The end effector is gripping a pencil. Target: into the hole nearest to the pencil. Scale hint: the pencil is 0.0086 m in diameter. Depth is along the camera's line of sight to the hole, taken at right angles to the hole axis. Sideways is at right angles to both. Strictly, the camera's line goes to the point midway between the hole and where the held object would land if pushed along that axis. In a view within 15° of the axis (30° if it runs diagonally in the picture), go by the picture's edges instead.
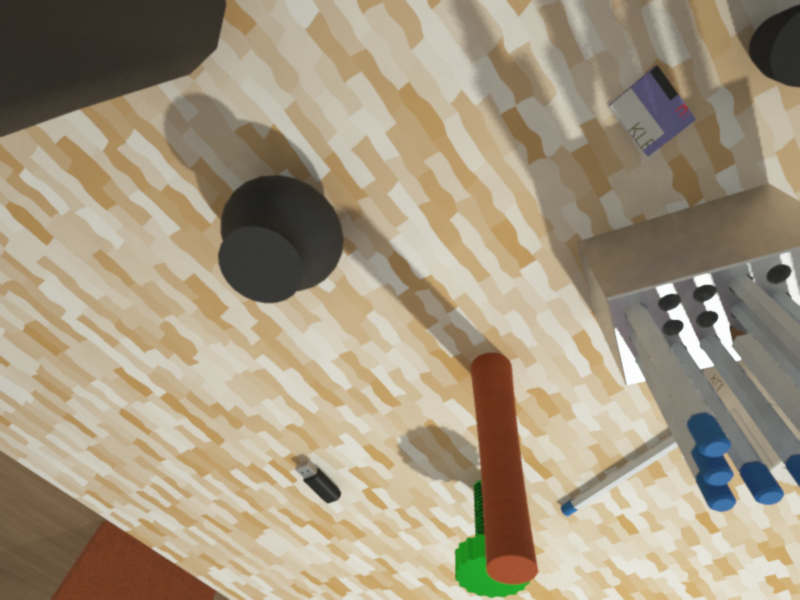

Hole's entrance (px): [704, 293]
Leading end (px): [729, 326]
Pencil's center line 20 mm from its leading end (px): [757, 359]
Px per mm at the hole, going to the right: 2.7
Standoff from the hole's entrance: 22.8 mm
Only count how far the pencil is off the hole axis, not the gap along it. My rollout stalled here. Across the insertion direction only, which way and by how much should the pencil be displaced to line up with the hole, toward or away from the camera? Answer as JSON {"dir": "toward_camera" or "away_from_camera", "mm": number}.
{"dir": "toward_camera", "mm": 0.8}
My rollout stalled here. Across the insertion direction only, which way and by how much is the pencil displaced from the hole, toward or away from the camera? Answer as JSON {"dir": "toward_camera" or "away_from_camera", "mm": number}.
{"dir": "away_from_camera", "mm": 0.8}
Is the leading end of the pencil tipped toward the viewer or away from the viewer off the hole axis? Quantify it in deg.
0.0°
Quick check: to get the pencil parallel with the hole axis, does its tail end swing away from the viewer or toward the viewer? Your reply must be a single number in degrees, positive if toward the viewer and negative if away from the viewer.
0.0
